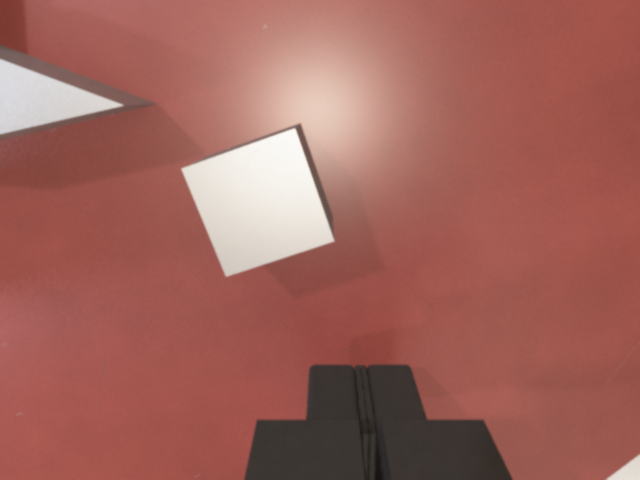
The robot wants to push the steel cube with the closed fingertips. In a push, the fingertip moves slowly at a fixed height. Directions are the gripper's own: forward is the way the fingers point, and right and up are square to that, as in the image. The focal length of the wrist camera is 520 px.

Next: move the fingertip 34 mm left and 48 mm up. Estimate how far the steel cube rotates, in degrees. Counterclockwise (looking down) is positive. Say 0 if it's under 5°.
-19
